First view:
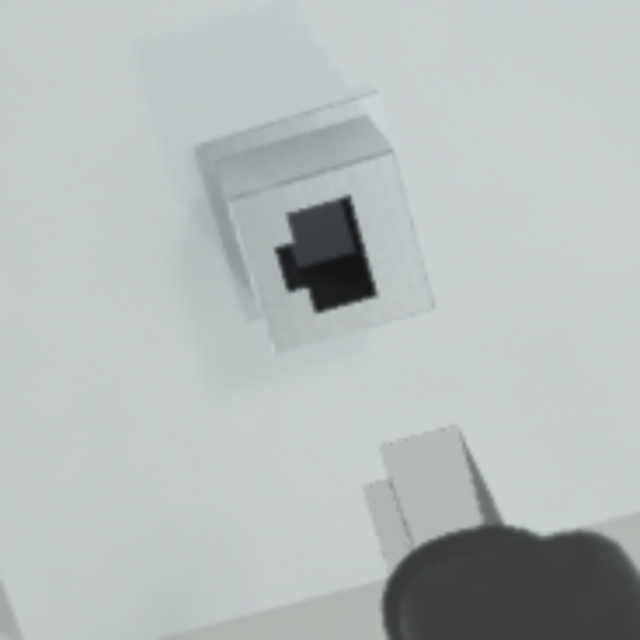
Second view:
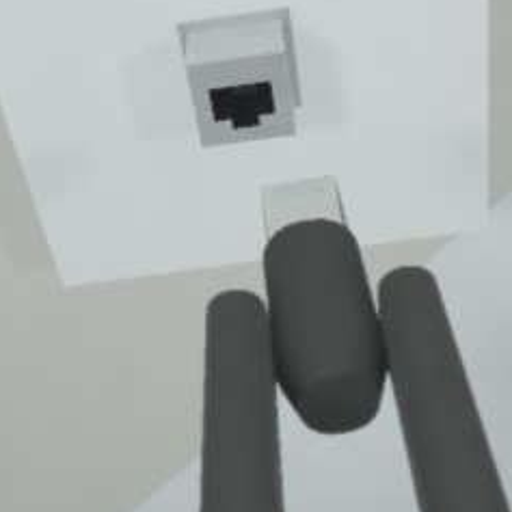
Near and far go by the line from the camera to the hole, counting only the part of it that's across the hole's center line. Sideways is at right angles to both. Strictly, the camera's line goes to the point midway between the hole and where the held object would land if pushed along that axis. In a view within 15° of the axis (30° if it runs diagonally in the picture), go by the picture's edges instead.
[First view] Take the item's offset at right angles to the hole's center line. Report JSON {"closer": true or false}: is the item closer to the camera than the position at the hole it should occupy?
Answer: {"closer": false}
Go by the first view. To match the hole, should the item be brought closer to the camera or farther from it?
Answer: Closer
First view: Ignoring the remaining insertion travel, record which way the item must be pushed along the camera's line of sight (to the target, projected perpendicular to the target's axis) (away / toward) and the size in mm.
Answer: Toward, 9 mm
